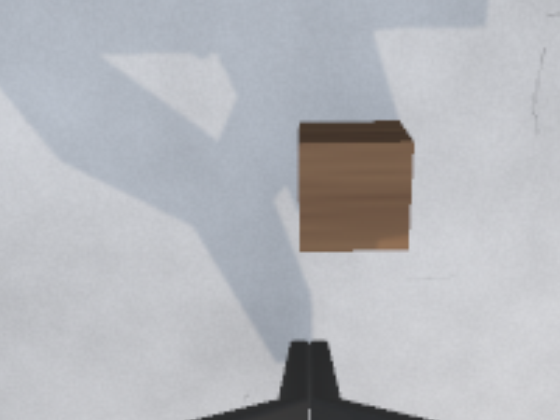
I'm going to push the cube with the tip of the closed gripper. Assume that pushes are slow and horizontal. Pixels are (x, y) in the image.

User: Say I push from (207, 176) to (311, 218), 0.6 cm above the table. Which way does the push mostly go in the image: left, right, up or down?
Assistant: right

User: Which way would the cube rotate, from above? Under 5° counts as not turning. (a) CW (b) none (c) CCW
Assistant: c
